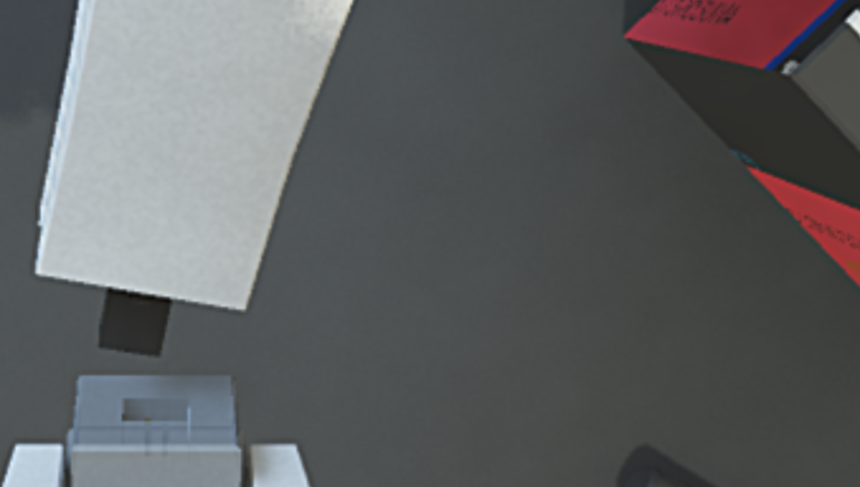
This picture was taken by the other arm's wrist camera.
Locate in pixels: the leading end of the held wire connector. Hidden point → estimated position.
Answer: [128, 344]
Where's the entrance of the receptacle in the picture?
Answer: [156, 409]
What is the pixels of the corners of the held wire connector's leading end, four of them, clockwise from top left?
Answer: [98, 330], [159, 340], [159, 358], [97, 348]
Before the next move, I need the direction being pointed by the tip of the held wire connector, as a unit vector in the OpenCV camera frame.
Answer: [-0.18, 0.90, 0.40]
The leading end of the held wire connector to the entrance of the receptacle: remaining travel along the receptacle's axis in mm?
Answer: 6.7 mm
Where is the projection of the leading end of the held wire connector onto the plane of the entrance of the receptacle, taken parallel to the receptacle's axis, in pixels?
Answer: [129, 396]
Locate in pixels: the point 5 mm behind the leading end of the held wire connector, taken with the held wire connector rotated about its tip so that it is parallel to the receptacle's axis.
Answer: [128, 304]
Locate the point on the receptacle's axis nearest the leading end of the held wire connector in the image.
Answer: [156, 356]
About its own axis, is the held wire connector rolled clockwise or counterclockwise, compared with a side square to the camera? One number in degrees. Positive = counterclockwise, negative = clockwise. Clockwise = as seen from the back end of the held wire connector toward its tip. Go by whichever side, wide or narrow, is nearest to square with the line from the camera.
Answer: 5
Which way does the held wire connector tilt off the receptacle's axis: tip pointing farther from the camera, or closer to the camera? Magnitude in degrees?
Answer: Closer, 1°
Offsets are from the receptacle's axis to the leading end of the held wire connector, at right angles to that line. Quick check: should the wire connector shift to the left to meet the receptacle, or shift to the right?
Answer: It should shift to the right.
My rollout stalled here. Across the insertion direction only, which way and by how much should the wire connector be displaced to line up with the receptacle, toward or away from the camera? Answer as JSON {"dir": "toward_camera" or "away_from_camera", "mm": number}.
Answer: {"dir": "toward_camera", "mm": 2.9}
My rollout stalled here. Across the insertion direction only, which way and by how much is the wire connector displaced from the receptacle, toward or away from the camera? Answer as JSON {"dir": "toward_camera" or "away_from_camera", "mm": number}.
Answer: {"dir": "away_from_camera", "mm": 2.9}
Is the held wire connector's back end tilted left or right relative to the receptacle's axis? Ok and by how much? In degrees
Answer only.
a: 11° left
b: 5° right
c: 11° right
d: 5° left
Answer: c
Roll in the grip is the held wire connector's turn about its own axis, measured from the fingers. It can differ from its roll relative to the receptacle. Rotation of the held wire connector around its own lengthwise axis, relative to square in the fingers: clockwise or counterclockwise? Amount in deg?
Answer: Clockwise, 2°
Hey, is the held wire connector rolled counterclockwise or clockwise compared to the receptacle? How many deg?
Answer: Counterclockwise, 1°
